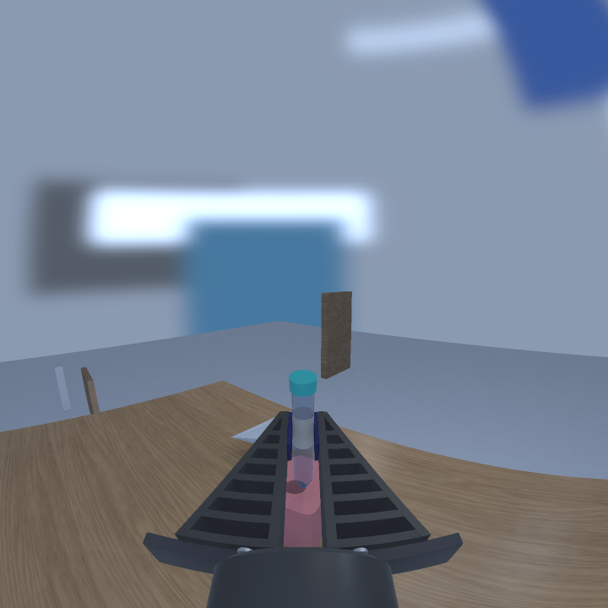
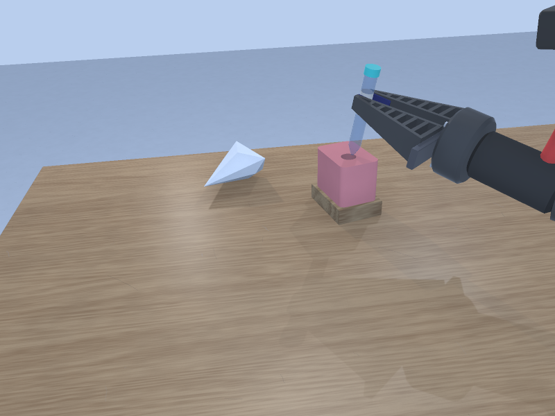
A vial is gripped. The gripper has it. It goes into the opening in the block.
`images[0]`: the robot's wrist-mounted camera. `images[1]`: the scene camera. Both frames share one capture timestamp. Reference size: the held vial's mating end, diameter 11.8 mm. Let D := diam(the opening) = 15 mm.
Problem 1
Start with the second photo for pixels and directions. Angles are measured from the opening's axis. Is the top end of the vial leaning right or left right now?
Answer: Right

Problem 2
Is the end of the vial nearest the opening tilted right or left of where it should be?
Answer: left

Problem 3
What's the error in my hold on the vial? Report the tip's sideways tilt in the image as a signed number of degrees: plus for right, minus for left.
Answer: -10°

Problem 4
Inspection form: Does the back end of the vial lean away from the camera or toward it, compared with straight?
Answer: The back end leans 7° toward the camera.

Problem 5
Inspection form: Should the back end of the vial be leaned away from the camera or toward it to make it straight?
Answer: The back end should be leaned 7° away from the camera.

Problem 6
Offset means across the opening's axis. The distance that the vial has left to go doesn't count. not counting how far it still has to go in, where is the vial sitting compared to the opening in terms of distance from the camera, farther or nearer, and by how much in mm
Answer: farther, 4.4 mm

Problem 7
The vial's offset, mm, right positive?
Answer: 3.7 mm

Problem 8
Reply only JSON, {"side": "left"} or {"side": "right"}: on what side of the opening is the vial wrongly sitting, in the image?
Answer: {"side": "right"}

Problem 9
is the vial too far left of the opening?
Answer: no
